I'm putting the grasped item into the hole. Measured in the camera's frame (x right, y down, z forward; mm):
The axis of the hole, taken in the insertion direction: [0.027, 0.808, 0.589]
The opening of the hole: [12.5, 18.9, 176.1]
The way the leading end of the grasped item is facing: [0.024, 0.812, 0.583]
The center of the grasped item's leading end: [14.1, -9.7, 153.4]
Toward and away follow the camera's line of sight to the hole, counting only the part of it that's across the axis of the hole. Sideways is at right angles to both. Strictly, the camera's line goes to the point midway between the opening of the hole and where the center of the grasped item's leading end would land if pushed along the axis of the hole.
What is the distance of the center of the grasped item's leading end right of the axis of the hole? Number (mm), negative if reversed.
2.7
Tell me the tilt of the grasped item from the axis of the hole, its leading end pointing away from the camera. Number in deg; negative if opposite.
-0.4
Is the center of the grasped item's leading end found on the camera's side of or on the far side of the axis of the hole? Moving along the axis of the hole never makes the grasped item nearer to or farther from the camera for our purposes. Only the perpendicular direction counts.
Camera's side
